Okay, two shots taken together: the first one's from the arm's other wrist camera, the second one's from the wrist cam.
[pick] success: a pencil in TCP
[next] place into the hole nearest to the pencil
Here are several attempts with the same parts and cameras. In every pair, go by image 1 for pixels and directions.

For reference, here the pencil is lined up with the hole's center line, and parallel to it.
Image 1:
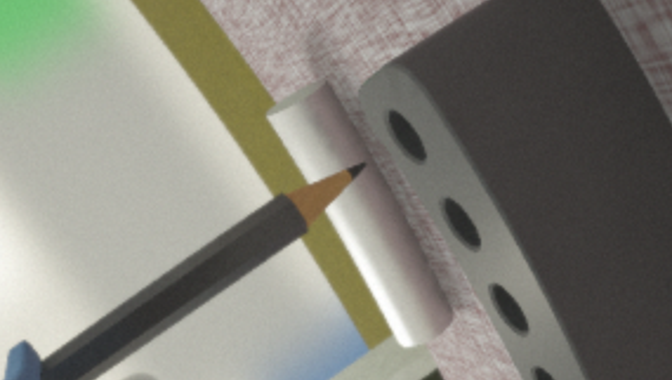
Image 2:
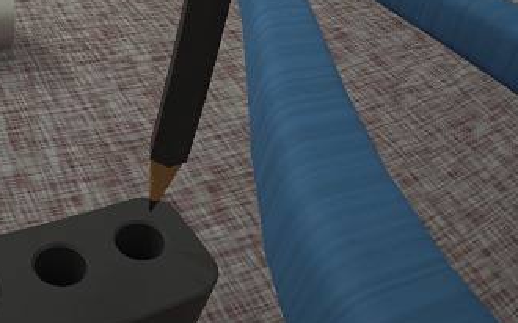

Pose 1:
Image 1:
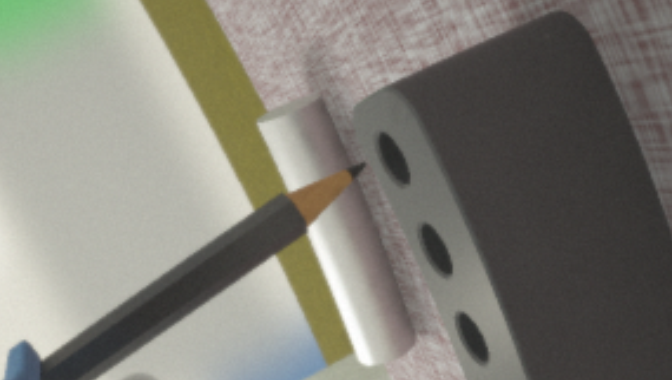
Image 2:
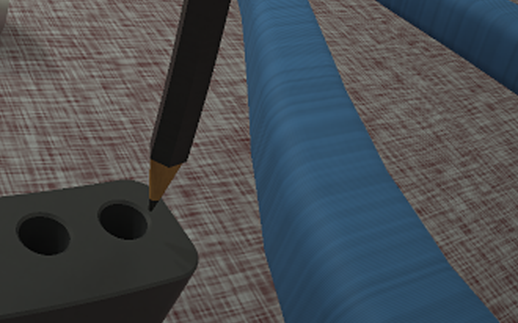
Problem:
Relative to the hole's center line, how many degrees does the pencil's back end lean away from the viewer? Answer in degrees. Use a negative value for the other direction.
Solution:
2
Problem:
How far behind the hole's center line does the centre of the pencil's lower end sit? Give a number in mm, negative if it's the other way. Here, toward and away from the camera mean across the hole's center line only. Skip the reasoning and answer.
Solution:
-4.7
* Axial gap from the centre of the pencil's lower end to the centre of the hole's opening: 7.4 mm

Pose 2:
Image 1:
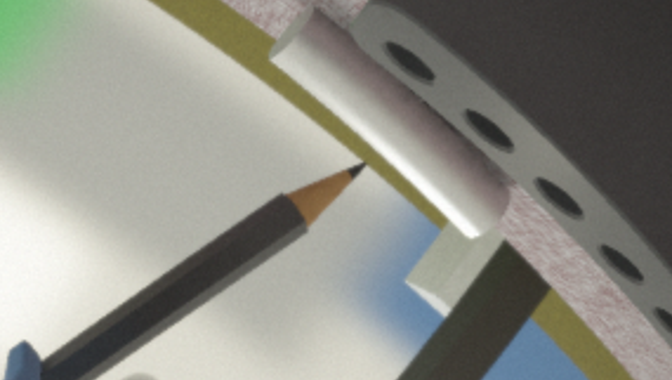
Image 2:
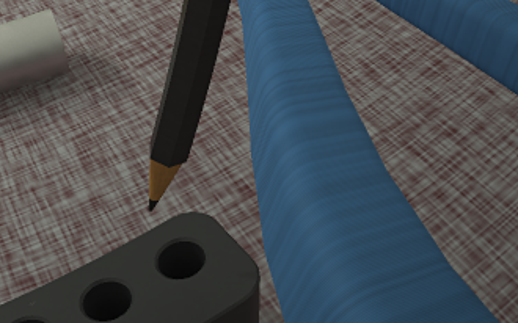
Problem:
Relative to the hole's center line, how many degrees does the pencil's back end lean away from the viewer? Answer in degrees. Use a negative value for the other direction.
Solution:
-8
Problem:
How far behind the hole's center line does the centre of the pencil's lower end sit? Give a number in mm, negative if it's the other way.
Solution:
2.4
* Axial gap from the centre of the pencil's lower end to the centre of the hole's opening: 21.9 mm

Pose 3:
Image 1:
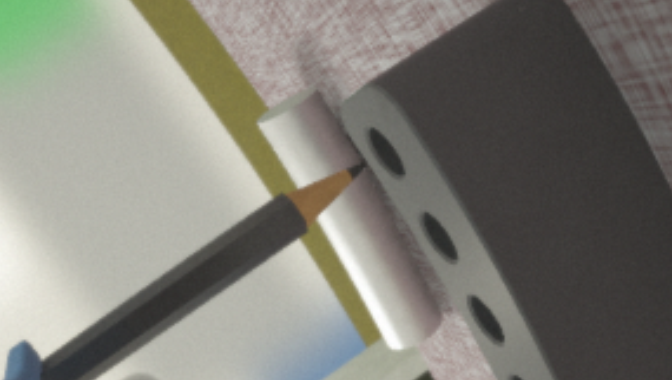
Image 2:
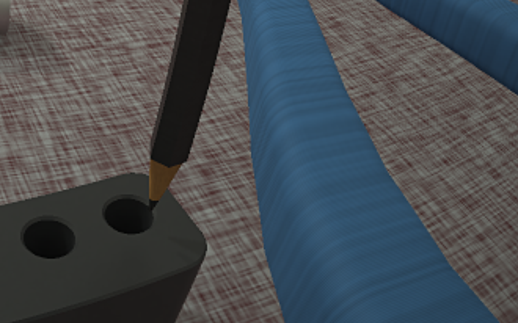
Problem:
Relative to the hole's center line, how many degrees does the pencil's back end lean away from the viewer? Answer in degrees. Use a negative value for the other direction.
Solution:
0
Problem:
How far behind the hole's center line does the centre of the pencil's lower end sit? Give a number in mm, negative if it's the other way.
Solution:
-5.8
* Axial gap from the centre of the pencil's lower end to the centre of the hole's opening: 6.7 mm

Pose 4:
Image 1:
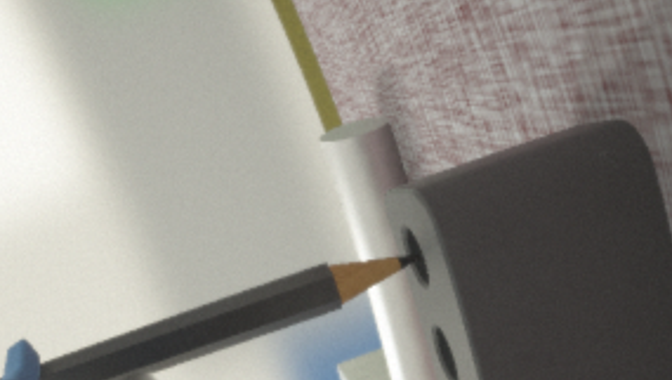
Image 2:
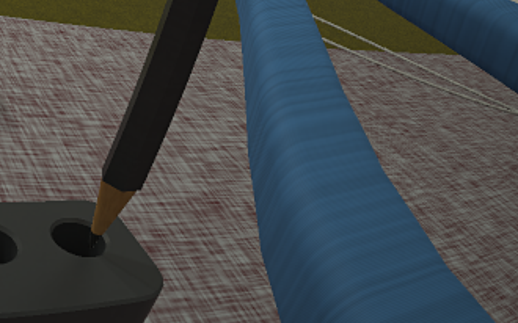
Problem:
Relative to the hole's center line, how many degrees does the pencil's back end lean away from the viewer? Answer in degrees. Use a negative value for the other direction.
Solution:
0
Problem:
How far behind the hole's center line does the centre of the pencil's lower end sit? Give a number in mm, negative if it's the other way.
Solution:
-3.7
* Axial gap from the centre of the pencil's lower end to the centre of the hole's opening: 0.2 mm
